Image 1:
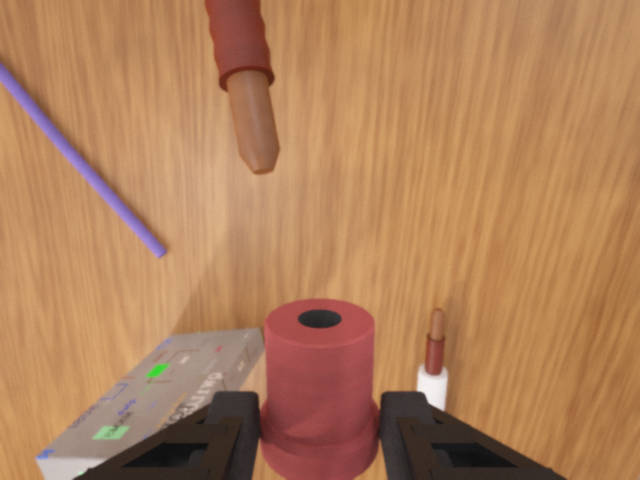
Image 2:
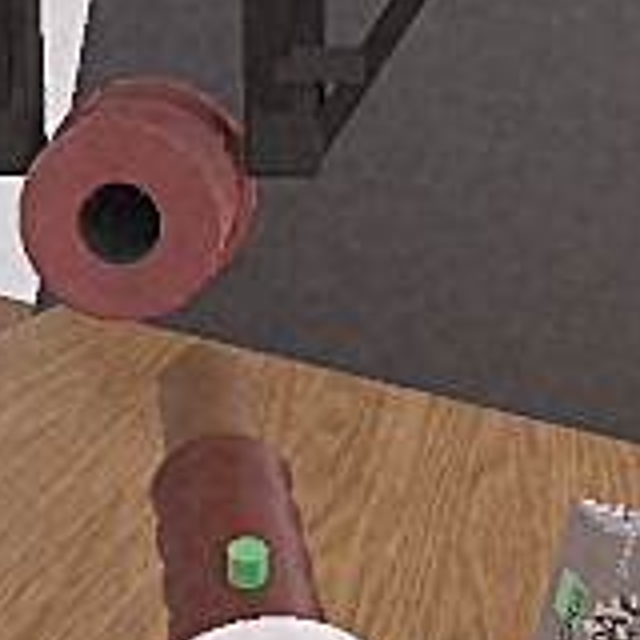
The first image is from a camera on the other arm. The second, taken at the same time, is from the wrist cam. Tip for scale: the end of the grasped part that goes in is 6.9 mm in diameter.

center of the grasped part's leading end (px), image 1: [263, 171]
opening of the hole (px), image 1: [319, 318]
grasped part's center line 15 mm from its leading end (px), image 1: [248, 86]
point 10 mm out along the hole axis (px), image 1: [319, 260]
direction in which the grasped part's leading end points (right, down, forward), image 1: [0.19, 0.98, -0.08]
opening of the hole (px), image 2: [119, 223]
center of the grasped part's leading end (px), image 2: [199, 362]
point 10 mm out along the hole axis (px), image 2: [100, 245]
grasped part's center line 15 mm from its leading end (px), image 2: [220, 482]
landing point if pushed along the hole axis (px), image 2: [226, 291]
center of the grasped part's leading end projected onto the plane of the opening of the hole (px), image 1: [267, 303]

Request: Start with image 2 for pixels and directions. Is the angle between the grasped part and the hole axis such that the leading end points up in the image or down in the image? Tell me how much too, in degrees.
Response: 18° up

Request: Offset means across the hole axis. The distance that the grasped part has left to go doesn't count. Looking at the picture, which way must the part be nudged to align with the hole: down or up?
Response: Up

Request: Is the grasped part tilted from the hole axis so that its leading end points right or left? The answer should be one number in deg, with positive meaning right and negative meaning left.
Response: -11

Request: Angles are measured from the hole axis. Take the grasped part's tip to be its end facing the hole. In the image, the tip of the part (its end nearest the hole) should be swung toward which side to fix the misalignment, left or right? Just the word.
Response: right

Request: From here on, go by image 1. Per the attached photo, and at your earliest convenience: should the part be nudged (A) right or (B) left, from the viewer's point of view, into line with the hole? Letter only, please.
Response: A

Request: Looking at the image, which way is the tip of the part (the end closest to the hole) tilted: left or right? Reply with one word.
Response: right
